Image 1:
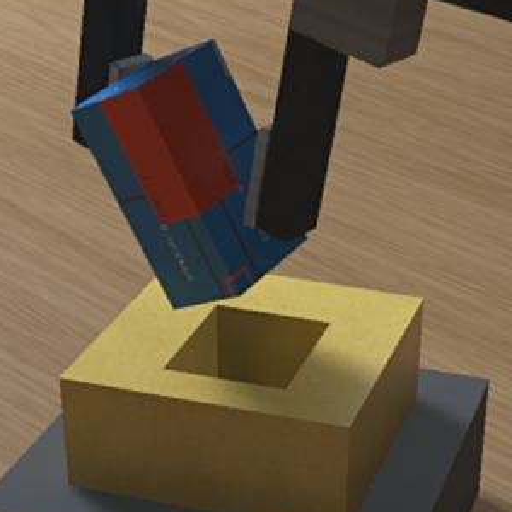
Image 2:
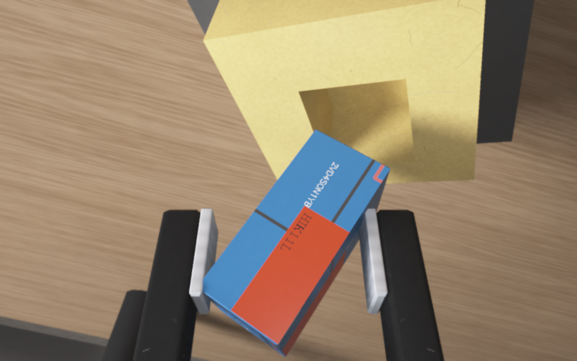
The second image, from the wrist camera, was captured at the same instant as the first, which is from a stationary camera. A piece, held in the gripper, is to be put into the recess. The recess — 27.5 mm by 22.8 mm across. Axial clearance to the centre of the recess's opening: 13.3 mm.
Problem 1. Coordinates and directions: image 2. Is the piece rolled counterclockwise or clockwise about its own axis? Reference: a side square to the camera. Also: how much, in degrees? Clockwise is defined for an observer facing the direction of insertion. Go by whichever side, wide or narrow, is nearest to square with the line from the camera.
12° counterclockwise
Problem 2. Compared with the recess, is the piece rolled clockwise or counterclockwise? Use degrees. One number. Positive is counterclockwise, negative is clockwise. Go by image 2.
-17
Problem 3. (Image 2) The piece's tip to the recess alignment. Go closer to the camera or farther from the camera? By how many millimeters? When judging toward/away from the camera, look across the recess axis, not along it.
0.4 mm farther
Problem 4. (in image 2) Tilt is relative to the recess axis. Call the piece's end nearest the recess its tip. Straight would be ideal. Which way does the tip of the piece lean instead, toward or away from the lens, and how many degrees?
Toward the lens, 7°
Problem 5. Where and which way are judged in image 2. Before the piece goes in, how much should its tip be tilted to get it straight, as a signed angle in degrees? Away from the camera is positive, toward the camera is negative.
+7°
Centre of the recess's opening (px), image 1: [249, 345]
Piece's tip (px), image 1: [241, 274]
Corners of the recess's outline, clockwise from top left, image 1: [216, 304], [331, 322], [285, 389], [162, 369]
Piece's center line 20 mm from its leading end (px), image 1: [190, 171]
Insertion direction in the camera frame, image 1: [-0.04, 0.84, 0.54]
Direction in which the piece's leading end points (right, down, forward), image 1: [0.40, 0.82, 0.40]
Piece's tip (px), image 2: [348, 173]
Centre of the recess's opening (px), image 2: [360, 129]
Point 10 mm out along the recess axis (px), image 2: [357, 163]
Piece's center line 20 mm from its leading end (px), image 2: [297, 247]
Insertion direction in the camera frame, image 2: [0.15, -0.82, 0.56]
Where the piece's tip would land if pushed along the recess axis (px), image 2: [352, 127]
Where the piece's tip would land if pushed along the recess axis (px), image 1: [242, 341]
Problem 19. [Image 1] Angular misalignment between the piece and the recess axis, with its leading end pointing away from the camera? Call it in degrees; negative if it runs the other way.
-9
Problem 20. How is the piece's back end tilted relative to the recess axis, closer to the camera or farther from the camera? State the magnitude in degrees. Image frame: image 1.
9° farther
